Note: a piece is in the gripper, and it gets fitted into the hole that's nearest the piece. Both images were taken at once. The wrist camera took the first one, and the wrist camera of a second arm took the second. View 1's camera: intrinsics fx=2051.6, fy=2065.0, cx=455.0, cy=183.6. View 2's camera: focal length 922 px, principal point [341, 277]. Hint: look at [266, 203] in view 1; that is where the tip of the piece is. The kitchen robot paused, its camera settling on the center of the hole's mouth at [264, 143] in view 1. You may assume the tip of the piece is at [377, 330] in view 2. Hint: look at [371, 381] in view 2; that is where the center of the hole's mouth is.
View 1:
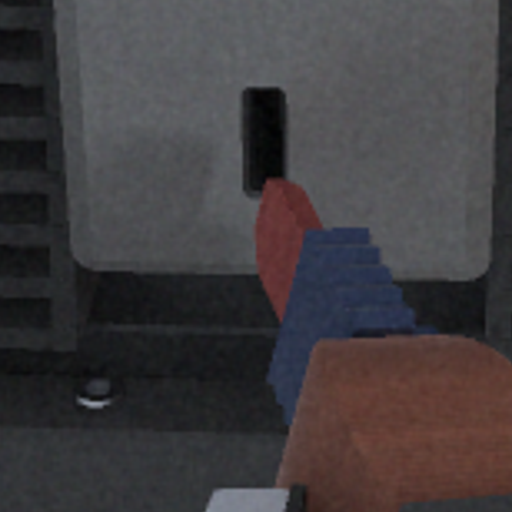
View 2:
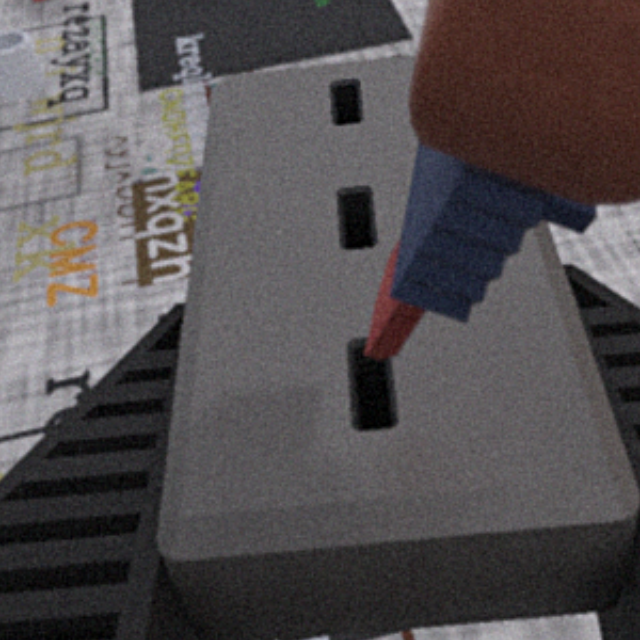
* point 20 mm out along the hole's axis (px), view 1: [238, 258]
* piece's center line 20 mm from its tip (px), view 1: [345, 364]
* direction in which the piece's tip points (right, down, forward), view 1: [-0.36, -0.59, 0.73]
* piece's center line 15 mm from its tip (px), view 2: [451, 207]
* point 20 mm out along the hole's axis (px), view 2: [349, 191]
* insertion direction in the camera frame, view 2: [0.10, 0.74, 0.67]
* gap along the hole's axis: 8 mm
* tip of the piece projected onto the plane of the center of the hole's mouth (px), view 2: [383, 395]
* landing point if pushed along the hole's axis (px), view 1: [275, 162]
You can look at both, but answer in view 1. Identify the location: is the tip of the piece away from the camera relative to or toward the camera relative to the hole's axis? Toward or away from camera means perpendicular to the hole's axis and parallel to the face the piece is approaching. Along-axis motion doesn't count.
away
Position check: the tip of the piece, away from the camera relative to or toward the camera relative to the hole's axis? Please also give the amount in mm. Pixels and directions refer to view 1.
away, 1 mm
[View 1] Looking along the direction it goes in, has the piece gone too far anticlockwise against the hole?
No
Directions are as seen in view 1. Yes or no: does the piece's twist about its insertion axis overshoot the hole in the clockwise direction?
Yes
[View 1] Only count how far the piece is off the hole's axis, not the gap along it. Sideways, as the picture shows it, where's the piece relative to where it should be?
Too far right
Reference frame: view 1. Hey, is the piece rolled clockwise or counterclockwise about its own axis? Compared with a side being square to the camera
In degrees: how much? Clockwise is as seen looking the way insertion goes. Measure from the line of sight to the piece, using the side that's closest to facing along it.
clockwise, 32°
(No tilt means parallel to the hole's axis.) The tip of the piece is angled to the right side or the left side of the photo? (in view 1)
It is angled to the left side.
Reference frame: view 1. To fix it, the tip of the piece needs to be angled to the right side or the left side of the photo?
It needs to be angled to the right side.
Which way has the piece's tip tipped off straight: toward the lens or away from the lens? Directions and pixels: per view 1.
Toward the lens, by 7°.
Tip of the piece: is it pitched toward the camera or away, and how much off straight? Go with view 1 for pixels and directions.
Toward, 7°
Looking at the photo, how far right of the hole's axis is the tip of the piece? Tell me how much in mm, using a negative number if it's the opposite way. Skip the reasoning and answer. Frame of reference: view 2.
1
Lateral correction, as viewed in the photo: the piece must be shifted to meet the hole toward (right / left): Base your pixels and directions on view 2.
Left
